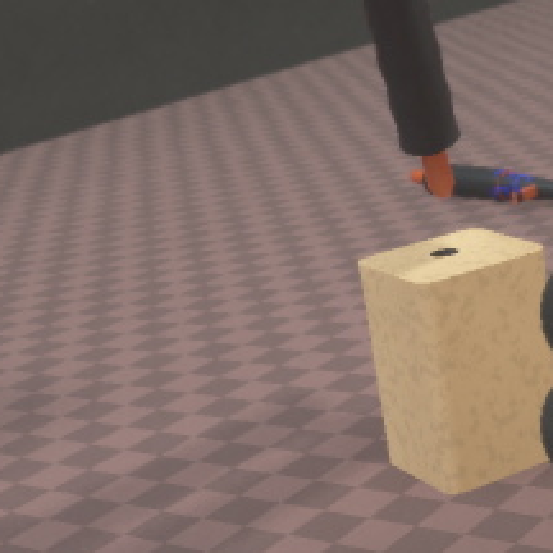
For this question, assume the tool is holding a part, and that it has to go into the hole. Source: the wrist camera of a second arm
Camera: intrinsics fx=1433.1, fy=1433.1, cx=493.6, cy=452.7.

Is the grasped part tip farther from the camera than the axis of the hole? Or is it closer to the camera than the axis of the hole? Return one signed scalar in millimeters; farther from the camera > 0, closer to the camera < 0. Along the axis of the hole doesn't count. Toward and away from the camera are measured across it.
-2
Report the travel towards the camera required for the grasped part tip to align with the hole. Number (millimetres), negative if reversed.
-2
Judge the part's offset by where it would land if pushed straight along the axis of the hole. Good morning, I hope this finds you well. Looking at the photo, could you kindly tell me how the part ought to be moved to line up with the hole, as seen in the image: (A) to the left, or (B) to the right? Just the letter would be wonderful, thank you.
A
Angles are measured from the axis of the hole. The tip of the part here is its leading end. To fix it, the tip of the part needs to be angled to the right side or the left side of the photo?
It needs to be angled to the left side.
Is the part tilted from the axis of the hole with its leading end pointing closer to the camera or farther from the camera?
Farther
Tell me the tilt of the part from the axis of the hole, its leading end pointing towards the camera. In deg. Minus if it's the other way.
-17
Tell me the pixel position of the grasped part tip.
(443,194)
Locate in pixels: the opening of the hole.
(444,252)
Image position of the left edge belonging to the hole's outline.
(430,254)
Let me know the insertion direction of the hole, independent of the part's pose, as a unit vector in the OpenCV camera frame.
[0.12, 0.91, 0.39]
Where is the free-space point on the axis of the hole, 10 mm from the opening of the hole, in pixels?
(437,199)
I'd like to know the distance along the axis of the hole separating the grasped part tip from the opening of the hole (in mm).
11 mm
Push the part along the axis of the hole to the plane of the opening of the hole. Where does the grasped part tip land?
(451,254)
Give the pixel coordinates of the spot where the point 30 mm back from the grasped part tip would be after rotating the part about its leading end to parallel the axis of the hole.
(421,24)
